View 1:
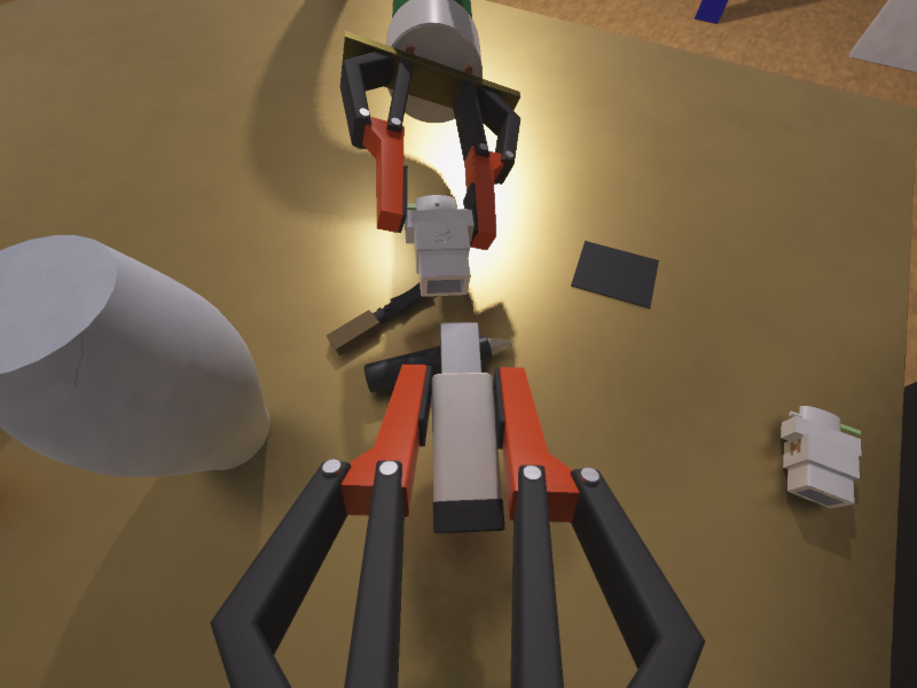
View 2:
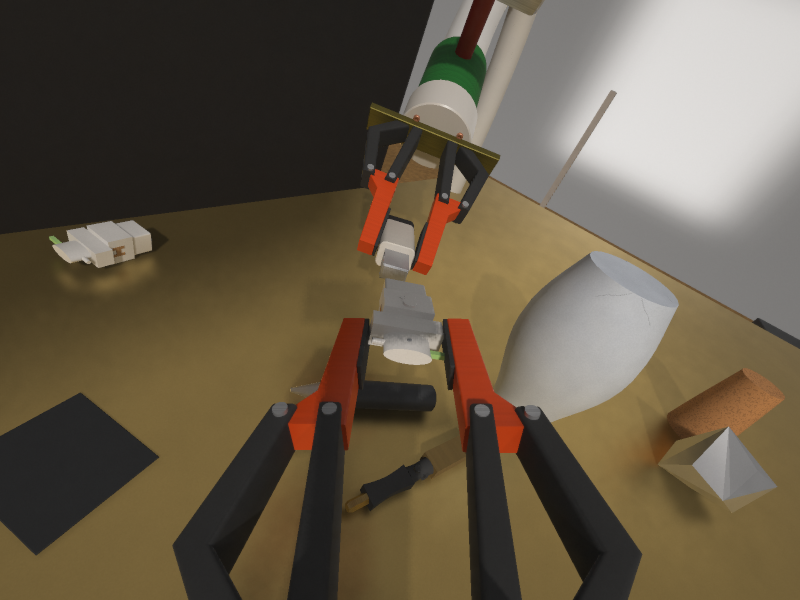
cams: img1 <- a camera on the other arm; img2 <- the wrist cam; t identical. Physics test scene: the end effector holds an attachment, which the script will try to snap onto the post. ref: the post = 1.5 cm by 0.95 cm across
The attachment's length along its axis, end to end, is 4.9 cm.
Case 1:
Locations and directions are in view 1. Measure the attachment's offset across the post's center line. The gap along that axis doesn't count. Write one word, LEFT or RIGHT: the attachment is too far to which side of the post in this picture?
LEFT

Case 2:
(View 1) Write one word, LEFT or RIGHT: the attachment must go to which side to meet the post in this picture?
RIGHT

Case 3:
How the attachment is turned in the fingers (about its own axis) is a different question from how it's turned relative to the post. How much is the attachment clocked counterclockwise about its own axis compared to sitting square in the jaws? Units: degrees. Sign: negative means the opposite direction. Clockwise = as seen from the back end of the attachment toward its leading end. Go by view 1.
-14

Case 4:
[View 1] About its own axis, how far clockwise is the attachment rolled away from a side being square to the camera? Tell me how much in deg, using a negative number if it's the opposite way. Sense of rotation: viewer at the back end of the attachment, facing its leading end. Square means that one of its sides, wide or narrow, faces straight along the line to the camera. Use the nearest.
-8

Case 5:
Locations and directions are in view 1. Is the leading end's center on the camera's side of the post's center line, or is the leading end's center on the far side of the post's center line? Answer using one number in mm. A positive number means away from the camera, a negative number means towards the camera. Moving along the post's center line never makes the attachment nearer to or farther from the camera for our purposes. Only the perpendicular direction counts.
-0.4

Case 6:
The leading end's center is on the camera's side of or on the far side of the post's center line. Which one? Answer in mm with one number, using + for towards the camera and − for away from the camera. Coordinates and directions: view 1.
+0.4

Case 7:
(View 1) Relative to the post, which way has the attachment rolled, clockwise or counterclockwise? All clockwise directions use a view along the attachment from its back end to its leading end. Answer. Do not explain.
Counterclockwise

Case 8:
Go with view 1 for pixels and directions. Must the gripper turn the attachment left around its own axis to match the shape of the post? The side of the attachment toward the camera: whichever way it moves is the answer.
Yes
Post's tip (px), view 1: (458, 326)
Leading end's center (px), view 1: (445, 286)
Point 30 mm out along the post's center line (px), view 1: (455, 266)
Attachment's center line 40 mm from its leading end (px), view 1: (437, 215)
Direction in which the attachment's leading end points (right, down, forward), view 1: [0.11, 0.90, -0.41]
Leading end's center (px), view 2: (401, 294)
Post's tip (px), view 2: (393, 274)
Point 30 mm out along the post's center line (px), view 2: (391, 302)
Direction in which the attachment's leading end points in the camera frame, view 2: [-0.05, -0.53, 0.85]
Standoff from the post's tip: 19.6 mm
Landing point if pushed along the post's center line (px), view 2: (402, 276)
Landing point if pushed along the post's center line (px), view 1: (446, 327)

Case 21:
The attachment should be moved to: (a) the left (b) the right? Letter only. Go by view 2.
a

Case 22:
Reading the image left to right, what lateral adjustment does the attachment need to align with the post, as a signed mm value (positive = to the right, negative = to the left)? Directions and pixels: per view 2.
-4.8 mm
